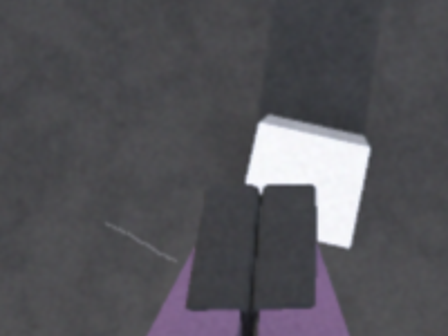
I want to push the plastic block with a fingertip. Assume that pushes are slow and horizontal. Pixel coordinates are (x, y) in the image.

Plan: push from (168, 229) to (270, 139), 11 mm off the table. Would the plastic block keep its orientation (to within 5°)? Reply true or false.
false
